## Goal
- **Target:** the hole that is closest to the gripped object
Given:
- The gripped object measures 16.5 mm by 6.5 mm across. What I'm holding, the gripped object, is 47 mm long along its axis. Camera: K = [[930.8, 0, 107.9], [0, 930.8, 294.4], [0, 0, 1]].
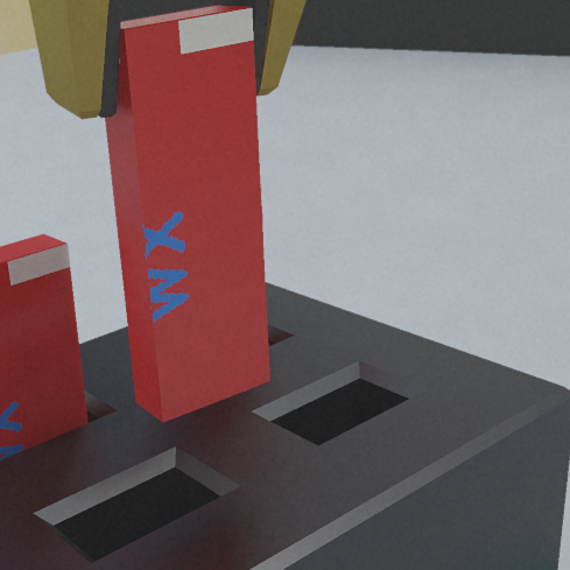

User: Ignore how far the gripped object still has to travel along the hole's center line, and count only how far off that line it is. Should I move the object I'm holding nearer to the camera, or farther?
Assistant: I should move it nearer.

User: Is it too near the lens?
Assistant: No

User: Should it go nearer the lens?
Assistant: Yes

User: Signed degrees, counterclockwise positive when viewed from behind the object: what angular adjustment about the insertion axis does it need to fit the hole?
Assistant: +6

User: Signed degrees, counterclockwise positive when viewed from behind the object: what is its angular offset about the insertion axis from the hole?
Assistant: -6

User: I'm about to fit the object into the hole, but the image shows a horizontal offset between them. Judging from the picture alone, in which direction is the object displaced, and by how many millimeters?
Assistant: Right, 9.5 mm.
